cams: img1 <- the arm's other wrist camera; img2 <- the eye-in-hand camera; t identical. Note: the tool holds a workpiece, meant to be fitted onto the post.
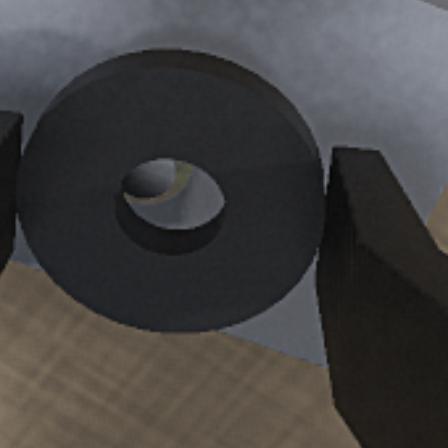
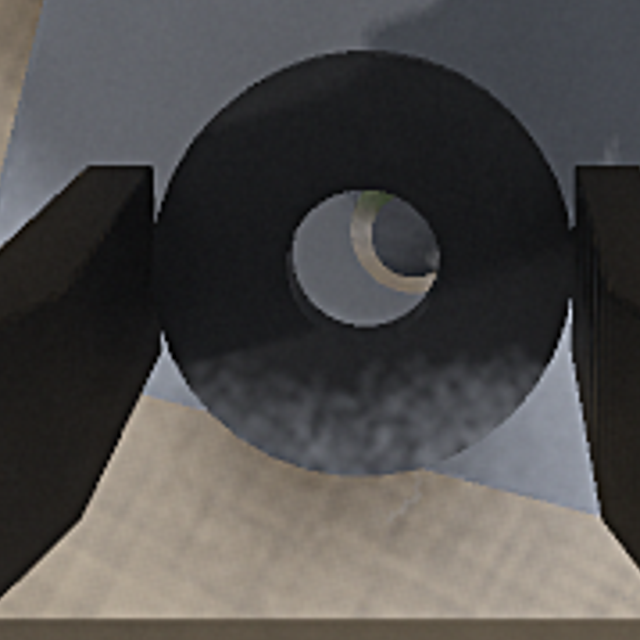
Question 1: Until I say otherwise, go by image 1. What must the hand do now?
Tilt the workpiece's back end 3 deg closer to the camera, pivoting on its leading end. Move the workpiece 4.0 mm left and 1.0 mm farther from the camera. Then guide it straight on.
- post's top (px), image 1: (143, 170)
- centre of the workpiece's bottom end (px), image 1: (175, 184)
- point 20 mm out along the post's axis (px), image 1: (122, 264)
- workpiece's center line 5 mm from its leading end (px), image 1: (169, 207)
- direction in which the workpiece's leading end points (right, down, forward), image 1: [0.05, -0.36, 0.93]
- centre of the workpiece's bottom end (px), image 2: (366, 252)
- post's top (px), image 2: (413, 235)
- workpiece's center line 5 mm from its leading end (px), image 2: (364, 265)
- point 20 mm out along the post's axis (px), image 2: (404, 303)
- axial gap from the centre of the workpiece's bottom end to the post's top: 3.5 mm
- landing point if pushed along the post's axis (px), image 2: (368, 242)
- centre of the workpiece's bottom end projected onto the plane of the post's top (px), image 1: (177, 169)
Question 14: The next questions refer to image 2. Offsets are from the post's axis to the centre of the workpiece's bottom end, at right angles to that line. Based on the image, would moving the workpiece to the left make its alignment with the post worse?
Yes
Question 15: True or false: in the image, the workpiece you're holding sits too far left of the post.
True
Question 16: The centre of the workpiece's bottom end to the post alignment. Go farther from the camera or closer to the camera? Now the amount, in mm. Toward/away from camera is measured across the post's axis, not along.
closer, 1.4 mm
